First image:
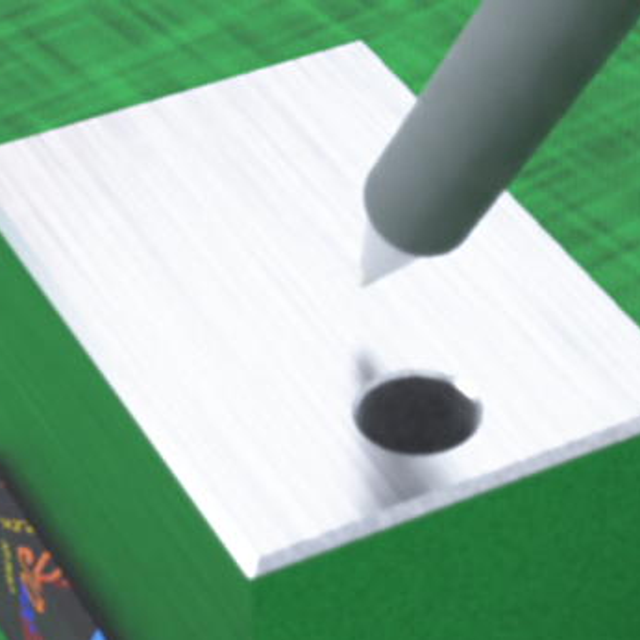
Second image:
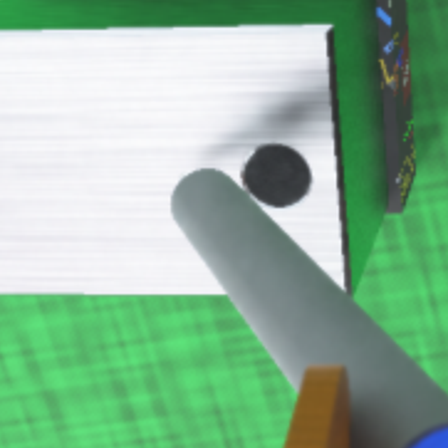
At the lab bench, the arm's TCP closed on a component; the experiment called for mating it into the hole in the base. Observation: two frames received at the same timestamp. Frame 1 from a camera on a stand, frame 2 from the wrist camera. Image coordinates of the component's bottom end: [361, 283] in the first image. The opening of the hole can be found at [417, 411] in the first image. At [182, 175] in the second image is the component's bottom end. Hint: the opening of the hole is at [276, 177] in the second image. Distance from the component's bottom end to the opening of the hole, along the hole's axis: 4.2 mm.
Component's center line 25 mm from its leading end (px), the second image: [216, 215]
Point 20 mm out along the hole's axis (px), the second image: [246, 224]
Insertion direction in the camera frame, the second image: [0.10, -0.29, 0.95]
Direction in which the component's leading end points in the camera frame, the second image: [-0.41, -0.17, 0.90]
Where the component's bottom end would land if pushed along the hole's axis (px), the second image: [190, 166]
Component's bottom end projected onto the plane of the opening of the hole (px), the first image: [361, 316]
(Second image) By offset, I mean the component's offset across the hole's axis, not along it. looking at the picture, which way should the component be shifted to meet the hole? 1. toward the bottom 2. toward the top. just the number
1
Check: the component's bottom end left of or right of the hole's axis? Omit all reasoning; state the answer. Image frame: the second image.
Left
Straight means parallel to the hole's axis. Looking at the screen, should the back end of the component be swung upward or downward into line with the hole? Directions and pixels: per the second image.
downward
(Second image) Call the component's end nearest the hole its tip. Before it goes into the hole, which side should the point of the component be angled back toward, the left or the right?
It should be angled back toward the right.
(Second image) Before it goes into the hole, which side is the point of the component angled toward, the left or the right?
It's angled toward the left.
